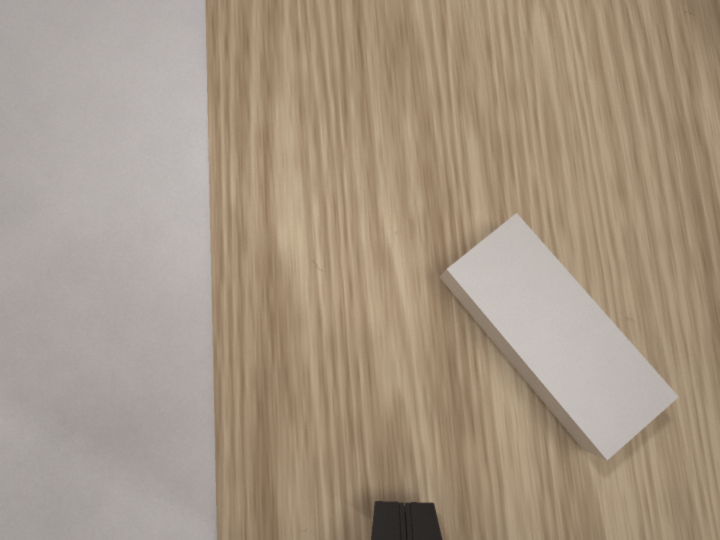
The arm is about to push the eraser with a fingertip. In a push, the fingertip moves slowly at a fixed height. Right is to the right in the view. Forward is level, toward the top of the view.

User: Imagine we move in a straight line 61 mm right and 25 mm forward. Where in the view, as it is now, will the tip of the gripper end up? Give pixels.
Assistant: (652, 408)

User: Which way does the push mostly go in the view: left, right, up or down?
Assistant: right

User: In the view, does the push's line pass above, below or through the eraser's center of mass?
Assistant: Below it

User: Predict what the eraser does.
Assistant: It slides, and turns counterclockwise by about 35° (seen from above).
